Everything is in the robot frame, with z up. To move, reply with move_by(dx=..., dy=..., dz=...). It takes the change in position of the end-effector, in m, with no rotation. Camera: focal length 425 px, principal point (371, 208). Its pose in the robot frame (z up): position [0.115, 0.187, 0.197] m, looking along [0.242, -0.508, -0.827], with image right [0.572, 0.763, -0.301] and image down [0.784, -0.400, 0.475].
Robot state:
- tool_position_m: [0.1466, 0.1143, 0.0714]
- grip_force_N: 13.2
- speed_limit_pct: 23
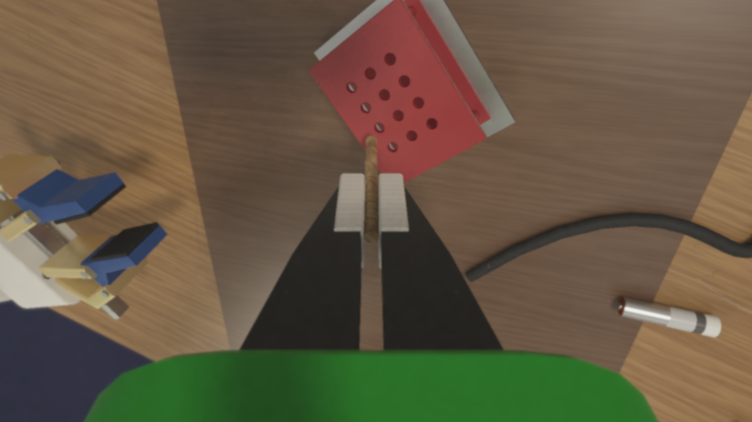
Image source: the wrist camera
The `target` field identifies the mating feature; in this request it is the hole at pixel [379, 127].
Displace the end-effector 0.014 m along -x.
move_by(dx=-0.0140, dy=0.0000, dz=0.0000)
